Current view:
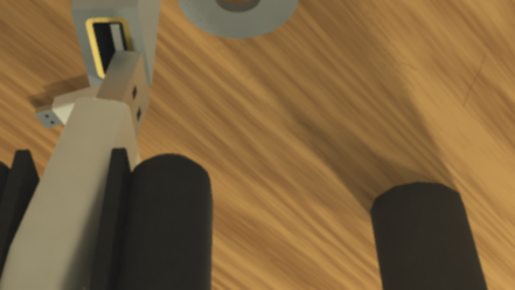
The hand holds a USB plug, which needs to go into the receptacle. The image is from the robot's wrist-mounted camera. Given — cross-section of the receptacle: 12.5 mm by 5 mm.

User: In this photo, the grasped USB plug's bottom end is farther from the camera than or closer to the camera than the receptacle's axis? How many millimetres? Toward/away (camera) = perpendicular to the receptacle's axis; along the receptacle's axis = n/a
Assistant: farther, 4.0 mm
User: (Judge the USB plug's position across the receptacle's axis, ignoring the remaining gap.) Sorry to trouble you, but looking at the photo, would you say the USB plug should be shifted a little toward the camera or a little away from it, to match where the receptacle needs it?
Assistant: toward
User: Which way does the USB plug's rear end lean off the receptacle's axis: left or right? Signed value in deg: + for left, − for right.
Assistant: 10
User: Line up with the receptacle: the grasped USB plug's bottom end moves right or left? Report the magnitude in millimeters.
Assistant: left, 4.1 mm
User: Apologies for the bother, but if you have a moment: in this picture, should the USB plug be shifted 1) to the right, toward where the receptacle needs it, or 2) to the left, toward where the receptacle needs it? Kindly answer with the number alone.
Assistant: 2
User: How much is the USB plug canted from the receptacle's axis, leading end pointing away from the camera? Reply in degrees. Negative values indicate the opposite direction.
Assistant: -3
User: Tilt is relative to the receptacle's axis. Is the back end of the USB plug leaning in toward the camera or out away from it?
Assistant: away
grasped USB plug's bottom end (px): (133, 75)
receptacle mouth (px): (112, 49)
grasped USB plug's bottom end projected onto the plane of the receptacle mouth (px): (134, 68)
